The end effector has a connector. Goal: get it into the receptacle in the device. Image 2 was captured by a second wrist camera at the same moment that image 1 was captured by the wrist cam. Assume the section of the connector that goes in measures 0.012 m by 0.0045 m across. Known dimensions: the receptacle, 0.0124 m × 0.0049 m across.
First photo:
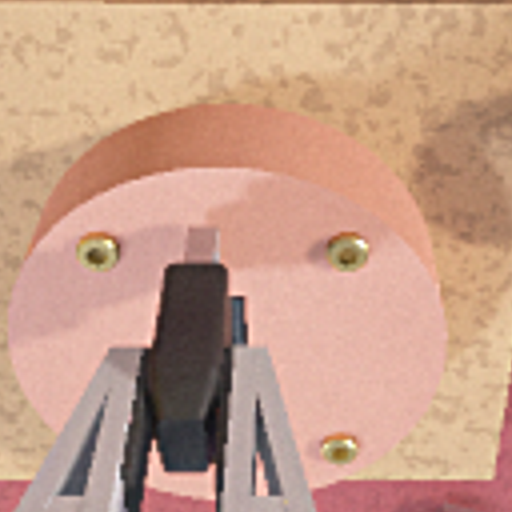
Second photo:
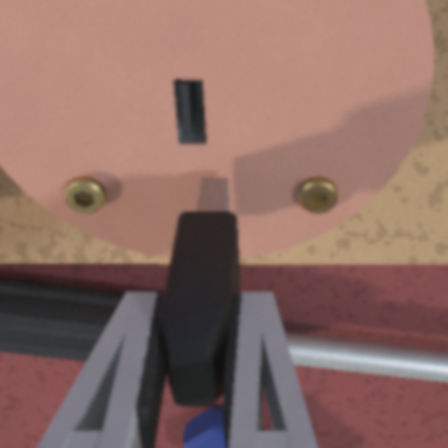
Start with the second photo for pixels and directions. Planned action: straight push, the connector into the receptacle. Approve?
Not yet. Shift the connector 6.6 mm left and 15.6 mm toward the camera. Then guide it straight in.
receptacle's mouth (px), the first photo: [232, 324]
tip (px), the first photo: [205, 256]
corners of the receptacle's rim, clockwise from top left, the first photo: [216, 296], [246, 296], [248, 352], [219, 352]
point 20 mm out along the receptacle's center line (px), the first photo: [226, 409]
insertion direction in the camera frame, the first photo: [0.00, -0.57, 0.82]
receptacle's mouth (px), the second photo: [190, 112]
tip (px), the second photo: [216, 205]
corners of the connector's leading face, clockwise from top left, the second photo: [201, 176], [228, 176], [231, 234], [205, 234]
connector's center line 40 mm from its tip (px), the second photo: [192, 380]
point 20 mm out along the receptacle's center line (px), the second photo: [177, 182]
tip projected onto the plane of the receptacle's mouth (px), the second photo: [217, 195]
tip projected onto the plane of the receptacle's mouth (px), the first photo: [206, 245]
